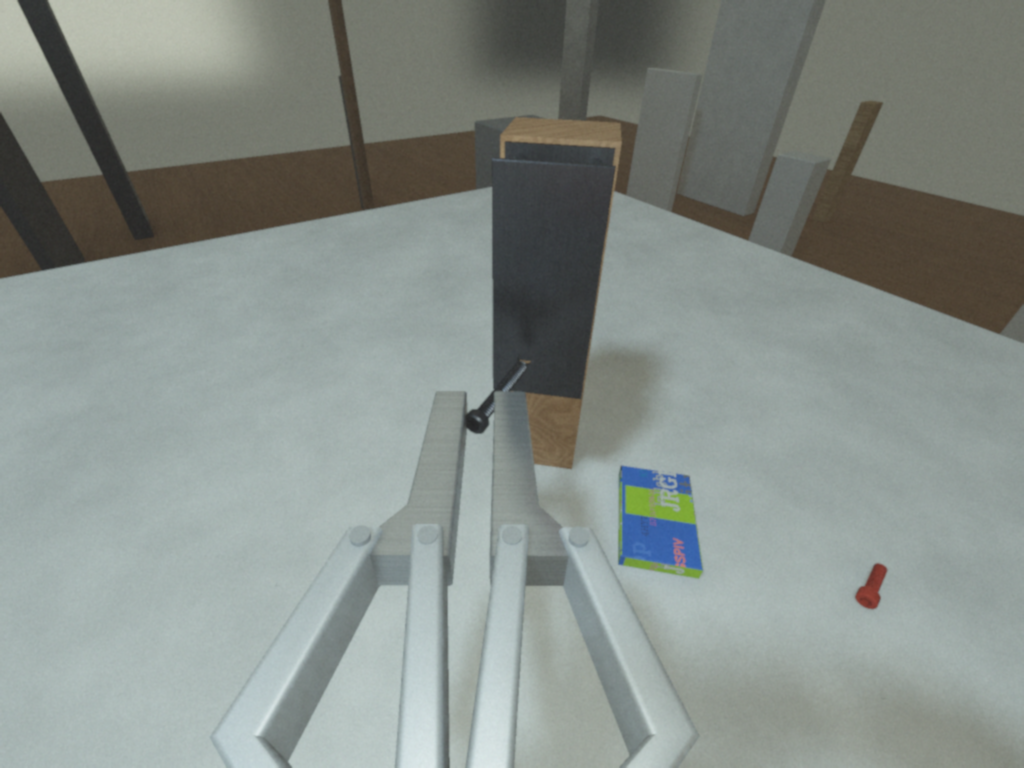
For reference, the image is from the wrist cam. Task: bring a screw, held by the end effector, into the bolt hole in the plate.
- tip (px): [521, 366]
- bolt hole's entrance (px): [525, 359]
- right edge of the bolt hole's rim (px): [533, 360]
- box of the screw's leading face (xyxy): [515, 360, 527, 371]
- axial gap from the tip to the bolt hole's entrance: 0.86 cm
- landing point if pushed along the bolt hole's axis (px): [525, 352]
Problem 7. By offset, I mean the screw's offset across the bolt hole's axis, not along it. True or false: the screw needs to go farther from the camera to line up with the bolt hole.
True
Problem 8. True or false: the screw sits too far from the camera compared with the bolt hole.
False
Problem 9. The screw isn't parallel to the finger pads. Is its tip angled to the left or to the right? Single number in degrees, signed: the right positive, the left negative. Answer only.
27
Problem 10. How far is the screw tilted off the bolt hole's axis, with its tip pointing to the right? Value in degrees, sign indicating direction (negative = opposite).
17
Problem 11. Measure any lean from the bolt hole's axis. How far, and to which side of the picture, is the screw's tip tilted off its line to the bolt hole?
17° to the right
